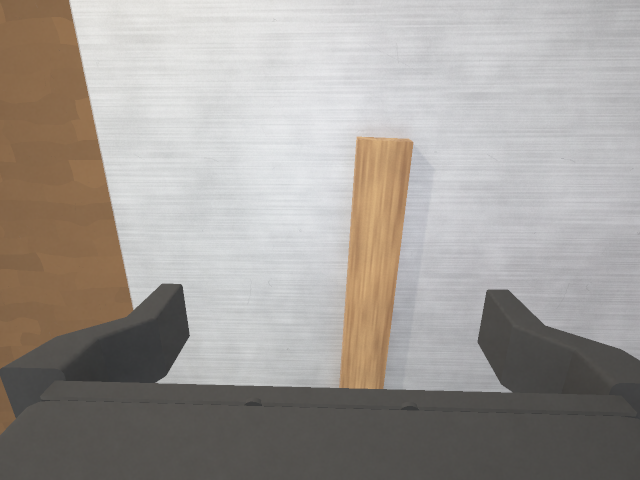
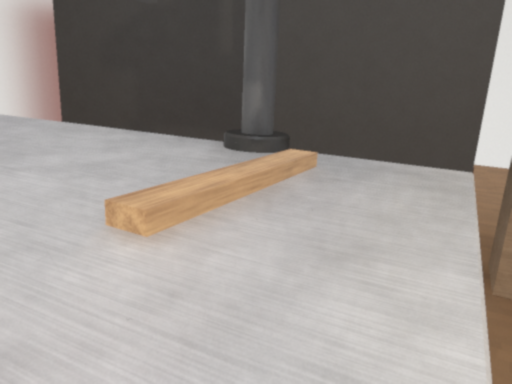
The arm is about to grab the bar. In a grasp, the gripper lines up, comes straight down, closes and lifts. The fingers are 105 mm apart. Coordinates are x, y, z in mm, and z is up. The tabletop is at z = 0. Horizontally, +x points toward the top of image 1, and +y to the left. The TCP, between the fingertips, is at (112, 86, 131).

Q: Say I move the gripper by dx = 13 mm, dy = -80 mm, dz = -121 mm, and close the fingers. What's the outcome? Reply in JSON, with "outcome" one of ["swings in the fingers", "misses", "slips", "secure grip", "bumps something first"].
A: {"outcome": "bumps something first"}

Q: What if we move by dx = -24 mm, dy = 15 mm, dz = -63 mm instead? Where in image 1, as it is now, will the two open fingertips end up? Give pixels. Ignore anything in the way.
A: (205, 285) and (403, 289)

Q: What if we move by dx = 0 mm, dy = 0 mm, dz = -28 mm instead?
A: (209, 275) and (458, 280)

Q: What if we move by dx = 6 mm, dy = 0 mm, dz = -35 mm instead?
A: (213, 255) and (455, 259)

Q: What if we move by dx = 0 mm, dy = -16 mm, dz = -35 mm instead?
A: (250, 270) and (491, 273)
